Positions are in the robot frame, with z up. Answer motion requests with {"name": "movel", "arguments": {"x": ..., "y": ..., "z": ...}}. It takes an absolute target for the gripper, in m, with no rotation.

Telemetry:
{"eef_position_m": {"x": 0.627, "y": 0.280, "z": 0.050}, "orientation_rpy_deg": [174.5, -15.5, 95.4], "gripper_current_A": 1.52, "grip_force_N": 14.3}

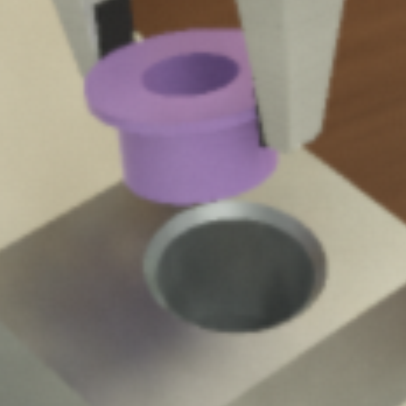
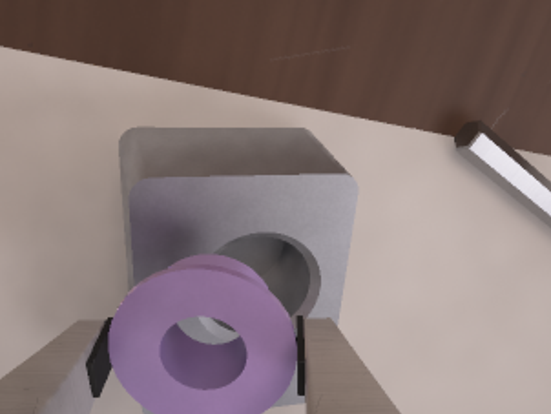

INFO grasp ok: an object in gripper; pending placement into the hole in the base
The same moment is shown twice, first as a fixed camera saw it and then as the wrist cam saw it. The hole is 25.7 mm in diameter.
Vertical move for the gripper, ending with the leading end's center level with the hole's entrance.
{"name": "movel", "arguments": {"x": 0.627, "y": 0.280, "z": 0.039}}
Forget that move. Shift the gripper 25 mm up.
{"name": "movel", "arguments": {"x": 0.627, "y": 0.280, "z": 0.075}}
